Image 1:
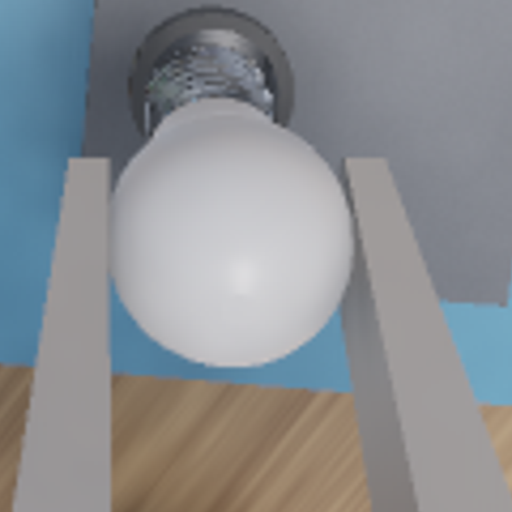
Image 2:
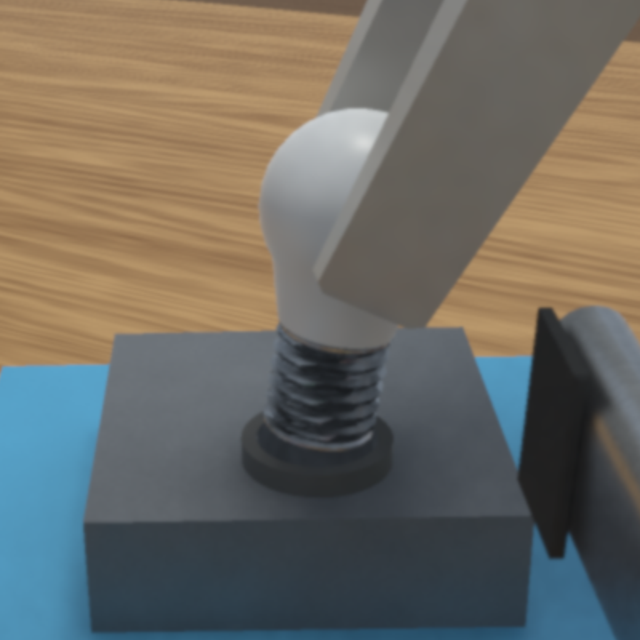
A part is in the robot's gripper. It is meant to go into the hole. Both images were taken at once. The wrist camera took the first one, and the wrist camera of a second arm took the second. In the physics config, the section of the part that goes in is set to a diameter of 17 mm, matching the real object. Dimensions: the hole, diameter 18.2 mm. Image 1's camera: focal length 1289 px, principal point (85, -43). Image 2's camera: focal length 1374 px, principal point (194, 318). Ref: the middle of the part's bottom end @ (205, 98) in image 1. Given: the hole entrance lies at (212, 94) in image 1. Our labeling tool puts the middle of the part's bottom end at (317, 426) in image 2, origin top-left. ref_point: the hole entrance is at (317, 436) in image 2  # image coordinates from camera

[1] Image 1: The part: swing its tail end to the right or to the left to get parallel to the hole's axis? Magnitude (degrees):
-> right, 2.3 degrees

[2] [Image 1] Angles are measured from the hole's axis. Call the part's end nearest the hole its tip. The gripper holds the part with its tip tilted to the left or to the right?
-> The tip is tilted to the right.

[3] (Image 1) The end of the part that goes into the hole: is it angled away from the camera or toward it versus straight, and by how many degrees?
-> Toward the camera, 8.4°

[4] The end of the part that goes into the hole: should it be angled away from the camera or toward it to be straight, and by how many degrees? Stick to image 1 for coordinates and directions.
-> Away from the camera, 8.4°

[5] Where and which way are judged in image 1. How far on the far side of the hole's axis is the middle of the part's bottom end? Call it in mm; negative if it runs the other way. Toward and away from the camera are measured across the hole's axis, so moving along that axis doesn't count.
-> -0.3

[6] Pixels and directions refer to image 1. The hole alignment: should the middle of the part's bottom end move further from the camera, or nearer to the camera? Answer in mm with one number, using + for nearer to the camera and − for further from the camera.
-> -0.3

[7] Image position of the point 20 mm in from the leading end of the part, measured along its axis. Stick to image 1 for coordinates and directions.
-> (217, 171)

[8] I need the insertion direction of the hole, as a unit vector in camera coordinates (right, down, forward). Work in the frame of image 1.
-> [0.02, -0.20, 0.98]

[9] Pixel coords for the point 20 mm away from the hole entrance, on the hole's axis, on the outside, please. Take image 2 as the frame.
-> (317, 314)

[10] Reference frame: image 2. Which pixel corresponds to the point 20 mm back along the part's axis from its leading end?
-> (339, 304)

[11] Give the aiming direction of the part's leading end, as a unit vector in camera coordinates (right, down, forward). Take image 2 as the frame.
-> [-0.12, 0.91, 0.40]

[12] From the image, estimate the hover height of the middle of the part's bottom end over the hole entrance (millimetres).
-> 2.2 mm

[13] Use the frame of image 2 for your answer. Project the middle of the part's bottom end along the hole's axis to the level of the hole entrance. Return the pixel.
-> (317, 439)

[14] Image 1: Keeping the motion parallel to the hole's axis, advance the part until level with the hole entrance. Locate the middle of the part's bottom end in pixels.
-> (204, 93)

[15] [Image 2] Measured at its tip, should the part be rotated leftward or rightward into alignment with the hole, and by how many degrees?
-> Rightward, 8.6°

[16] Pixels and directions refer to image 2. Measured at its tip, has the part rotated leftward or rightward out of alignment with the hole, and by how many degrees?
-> Leftward, 8.6°
